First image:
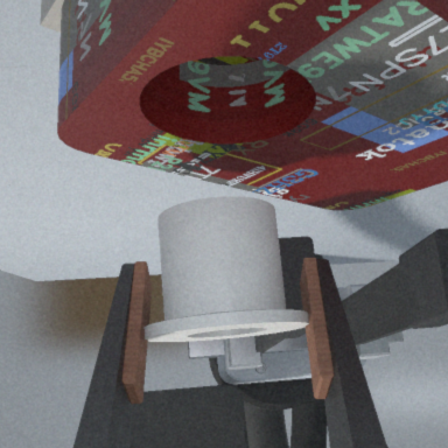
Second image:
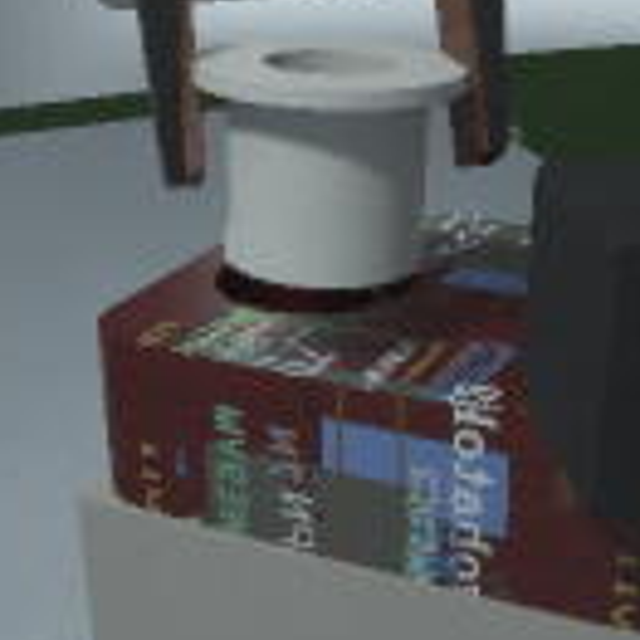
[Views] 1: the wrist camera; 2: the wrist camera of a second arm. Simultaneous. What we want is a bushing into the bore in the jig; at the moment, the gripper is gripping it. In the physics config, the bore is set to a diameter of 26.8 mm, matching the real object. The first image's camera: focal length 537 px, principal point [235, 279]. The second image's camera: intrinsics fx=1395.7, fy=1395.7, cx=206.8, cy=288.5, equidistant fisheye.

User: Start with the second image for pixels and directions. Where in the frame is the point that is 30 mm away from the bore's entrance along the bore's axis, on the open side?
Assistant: [308, 50]
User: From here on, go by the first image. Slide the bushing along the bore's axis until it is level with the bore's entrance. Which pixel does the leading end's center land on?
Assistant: [215, 162]
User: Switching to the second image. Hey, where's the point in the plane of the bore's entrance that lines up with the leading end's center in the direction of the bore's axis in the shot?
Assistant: [324, 341]
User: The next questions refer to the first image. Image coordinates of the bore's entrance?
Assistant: [228, 107]
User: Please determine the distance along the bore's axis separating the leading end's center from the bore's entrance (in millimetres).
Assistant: 10.7 mm
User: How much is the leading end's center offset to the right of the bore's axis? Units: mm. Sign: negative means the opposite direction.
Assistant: -2.3
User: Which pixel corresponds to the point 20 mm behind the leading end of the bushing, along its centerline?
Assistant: [226, 321]
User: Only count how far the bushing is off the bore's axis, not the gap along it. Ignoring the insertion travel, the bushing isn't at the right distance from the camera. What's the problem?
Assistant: It's too far from the camera.
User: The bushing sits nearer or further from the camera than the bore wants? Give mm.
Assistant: Further, 21.8 mm.
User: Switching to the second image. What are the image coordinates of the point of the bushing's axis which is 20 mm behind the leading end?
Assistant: [328, 81]
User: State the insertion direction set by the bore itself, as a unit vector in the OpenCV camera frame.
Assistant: [0.06, 0.93, 0.35]
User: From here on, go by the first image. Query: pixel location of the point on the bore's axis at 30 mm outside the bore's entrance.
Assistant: [232, 301]
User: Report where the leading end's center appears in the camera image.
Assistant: [216, 216]
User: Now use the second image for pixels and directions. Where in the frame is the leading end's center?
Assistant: [322, 254]
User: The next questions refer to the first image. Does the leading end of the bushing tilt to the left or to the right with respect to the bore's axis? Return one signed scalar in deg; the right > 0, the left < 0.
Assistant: -3.8
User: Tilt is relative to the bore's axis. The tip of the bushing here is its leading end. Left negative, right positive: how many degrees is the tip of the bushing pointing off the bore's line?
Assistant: -3.8°
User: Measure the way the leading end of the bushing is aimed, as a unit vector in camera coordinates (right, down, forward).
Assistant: [-0.09, -0.98, 0.17]
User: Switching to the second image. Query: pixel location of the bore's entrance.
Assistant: [316, 276]
